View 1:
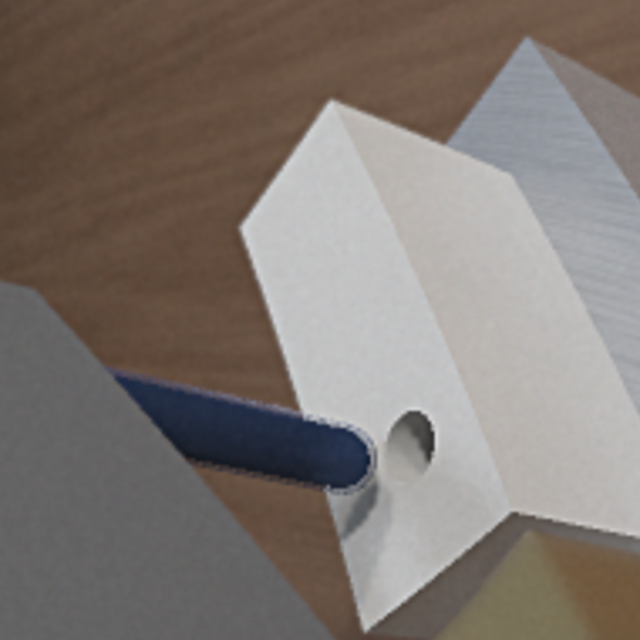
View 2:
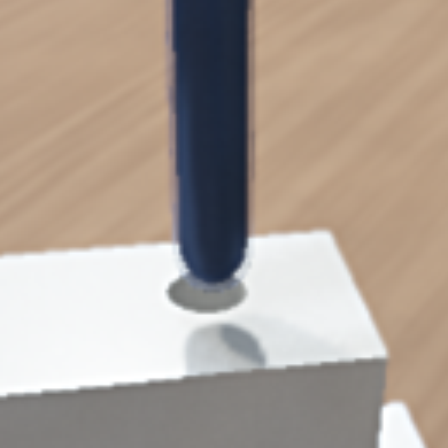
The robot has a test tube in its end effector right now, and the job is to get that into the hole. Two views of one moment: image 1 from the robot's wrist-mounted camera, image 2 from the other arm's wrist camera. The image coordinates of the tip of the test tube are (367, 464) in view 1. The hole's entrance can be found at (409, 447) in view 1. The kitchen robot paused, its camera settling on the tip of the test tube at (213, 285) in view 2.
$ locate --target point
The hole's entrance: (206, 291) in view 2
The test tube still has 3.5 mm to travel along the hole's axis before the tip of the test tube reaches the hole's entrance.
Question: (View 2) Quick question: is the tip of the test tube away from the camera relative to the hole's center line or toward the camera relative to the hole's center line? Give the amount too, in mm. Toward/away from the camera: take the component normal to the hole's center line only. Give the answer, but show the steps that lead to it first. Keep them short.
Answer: View 2: leading end at (213, 285), hole at (206, 291)
View 1: leading end at (367, 464), hole at (409, 447)
Let g be the gap along the axis, d the offset away from view 2's camera, and s the offset to the right in view 2
s ≈ 0.7 mm
In view 2 it looks 0.7 mm out along the axis: 0.85 g + 0.52 d = 0.7
In view 1 it looks 4.7 mm out along the axis: 0.74 g - 0.55 d - 0.39 s = 4.7
Solving: g = 3.5 mm, d = -4.4 mm
=> 4.4 mm toward
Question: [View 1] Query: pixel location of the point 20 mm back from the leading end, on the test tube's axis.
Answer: (240, 436)
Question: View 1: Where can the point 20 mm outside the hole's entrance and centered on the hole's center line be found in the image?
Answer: (285, 419)
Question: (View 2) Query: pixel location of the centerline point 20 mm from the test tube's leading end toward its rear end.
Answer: (211, 112)
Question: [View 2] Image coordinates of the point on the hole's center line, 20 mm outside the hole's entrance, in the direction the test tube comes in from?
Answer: (204, 126)
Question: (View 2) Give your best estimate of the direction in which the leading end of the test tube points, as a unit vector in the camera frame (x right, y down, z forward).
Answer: [-0.05, 0.78, 0.62]
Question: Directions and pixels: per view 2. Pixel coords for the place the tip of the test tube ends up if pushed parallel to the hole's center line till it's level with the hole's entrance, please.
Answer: (213, 312)
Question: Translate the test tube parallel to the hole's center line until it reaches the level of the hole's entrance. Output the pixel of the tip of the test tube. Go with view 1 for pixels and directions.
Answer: (387, 468)
